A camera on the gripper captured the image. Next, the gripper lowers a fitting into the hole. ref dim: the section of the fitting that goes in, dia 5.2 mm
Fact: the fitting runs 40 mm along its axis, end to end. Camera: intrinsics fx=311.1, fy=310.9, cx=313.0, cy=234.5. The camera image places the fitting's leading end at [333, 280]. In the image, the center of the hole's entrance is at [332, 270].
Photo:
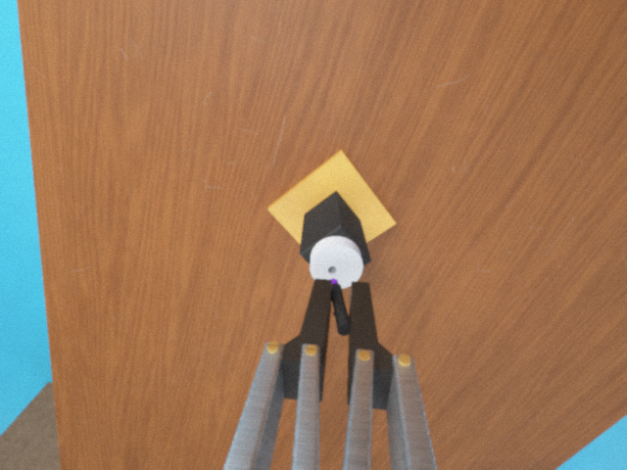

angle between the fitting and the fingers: 11°
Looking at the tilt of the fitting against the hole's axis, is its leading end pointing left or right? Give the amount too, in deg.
left, 6°
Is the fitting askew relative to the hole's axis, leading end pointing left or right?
left
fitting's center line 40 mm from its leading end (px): [344, 329]
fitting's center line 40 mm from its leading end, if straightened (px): [335, 330]
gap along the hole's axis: 10.5 mm
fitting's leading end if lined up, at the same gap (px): [333, 280]
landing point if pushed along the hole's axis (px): [332, 269]
